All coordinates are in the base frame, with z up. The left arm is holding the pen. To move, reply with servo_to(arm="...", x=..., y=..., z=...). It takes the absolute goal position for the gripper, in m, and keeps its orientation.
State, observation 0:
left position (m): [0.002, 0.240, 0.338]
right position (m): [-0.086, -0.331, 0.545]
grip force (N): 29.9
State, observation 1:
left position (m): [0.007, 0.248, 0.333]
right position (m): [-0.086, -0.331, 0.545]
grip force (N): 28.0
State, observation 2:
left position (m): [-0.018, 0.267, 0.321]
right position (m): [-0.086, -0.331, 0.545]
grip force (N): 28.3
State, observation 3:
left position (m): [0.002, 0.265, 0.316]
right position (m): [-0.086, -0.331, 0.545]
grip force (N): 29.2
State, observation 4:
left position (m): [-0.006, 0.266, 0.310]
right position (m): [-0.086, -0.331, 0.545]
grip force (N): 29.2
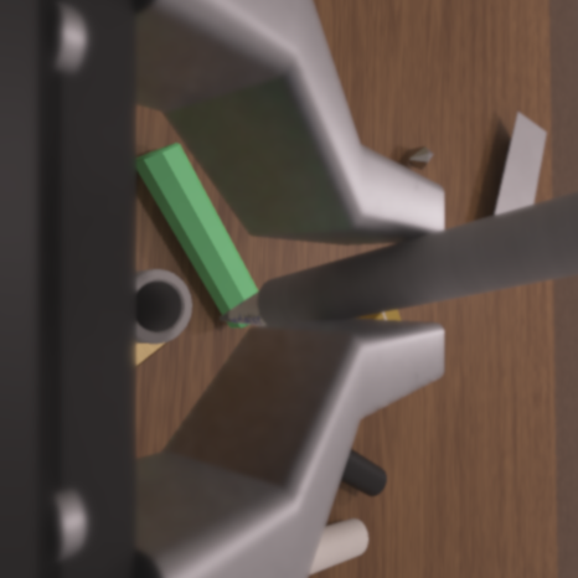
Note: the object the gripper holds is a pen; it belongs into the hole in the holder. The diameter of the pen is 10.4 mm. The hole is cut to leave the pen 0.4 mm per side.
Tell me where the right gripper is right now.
[-0.086, -0.331, 0.545]
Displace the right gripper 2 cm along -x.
servo_to(arm="right", x=-0.106, y=-0.331, z=0.545)
